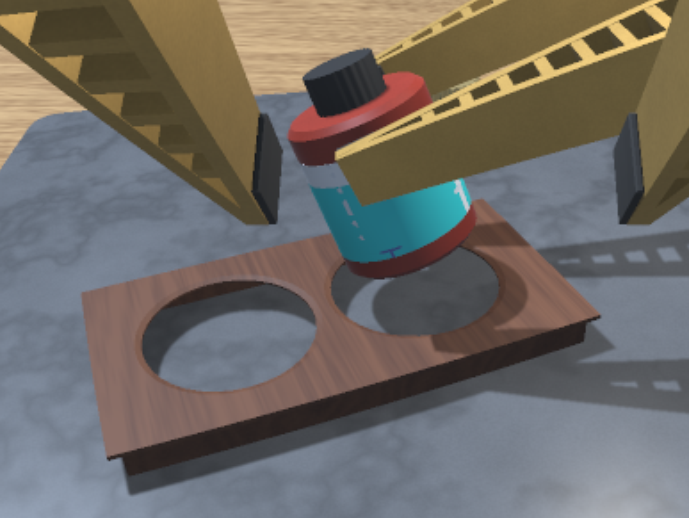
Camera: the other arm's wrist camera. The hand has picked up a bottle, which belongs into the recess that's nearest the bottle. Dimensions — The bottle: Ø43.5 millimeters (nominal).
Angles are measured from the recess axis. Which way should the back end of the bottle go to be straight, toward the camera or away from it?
Toward the camera, by 7°.
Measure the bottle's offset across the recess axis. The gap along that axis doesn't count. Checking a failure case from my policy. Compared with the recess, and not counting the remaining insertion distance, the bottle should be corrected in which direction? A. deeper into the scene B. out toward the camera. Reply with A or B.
B
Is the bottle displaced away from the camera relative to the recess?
Yes
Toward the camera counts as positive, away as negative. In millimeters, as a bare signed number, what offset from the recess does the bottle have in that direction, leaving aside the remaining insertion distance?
-6.0
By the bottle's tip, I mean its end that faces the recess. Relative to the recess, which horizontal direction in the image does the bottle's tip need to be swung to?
Left
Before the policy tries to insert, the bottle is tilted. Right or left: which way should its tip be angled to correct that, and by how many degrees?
Left, 20 degrees
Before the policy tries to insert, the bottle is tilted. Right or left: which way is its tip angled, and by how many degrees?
Right, 20 degrees
